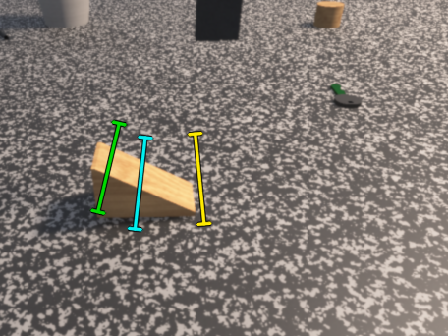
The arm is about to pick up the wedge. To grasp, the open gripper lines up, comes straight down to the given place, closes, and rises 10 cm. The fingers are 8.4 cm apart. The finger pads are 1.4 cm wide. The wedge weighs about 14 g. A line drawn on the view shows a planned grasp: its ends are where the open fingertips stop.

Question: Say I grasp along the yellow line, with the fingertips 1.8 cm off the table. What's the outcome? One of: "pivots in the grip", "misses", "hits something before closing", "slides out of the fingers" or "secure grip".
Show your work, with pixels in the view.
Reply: Open fingertips: (204, 223) and (195, 133)
Way in: clear.
Between the pads: nothing. They close 1.2 cm short of it.
Answer: misses
